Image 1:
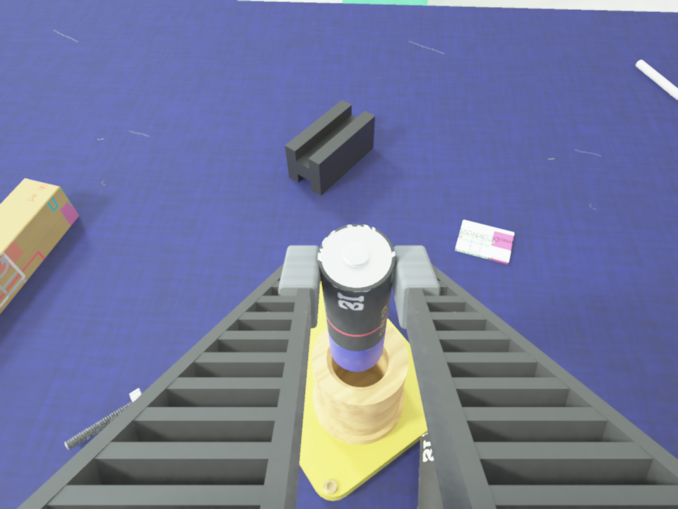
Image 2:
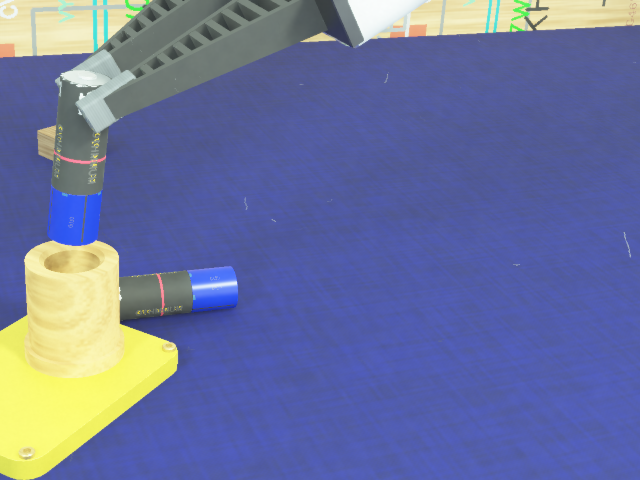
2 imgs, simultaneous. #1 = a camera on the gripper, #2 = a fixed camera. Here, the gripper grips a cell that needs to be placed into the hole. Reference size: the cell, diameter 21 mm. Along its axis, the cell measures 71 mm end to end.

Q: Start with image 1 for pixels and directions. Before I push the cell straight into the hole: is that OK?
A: No. Tilt the cell's tail end 6.3° away from the camera, pivoting on its tip. Shift the cell 1.6 mm right. Then push it straight in.

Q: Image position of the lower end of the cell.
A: (356, 345)

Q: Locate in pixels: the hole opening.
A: (360, 357)

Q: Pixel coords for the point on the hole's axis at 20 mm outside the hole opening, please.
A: (361, 335)

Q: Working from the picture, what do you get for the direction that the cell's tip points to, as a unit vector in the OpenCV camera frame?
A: [0.03, 0.50, 0.86]

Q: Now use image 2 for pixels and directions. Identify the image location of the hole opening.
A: (72, 258)

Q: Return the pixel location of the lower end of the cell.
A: (72, 235)

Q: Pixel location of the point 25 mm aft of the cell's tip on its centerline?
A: (77, 181)

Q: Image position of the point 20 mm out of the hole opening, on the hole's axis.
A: (70, 216)

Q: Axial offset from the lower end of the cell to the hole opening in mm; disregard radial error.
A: 11.5 mm

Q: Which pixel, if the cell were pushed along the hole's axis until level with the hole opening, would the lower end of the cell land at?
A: (73, 259)

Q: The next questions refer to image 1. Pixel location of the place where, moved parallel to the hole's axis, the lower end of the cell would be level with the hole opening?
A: (356, 358)

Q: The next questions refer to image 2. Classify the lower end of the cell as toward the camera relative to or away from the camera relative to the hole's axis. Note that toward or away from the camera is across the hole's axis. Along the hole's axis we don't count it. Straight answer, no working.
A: Toward
